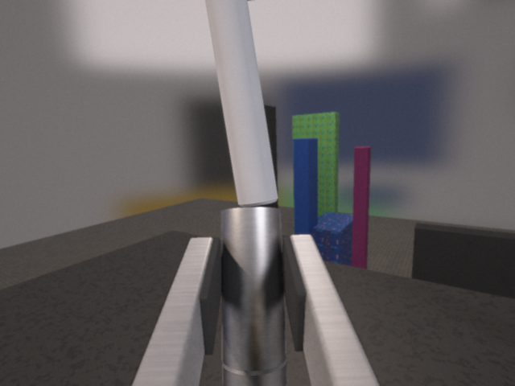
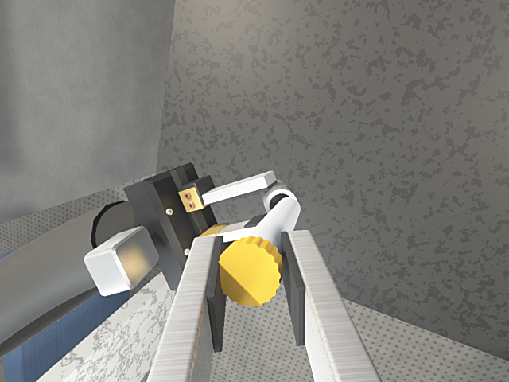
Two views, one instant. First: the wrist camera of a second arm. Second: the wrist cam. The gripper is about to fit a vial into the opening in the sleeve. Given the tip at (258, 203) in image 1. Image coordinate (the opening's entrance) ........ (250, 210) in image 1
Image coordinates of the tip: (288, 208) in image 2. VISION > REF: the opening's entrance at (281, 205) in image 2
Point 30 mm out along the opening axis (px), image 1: (248, 128)
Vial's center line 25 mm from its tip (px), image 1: (247, 134)
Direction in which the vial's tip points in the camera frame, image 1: [0.16, 0.99, 0.06]
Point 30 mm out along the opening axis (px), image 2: (288, 217)
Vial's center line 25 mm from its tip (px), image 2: (283, 216)
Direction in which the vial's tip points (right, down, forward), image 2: [0.23, -0.12, 0.97]
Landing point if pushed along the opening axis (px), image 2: (288, 207)
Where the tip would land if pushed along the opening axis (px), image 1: (258, 211)

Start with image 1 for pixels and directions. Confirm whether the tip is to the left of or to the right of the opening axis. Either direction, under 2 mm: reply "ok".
Right

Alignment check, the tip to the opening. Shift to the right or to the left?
Left

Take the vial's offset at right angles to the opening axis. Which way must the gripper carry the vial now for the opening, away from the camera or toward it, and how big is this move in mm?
Toward the camera, 3.6 mm.

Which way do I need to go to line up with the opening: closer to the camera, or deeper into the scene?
Closer to the camera.

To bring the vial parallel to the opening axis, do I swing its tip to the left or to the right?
Left

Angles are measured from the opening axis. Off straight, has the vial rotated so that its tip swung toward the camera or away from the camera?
Away from the camera

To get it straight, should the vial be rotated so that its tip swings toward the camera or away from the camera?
Toward the camera
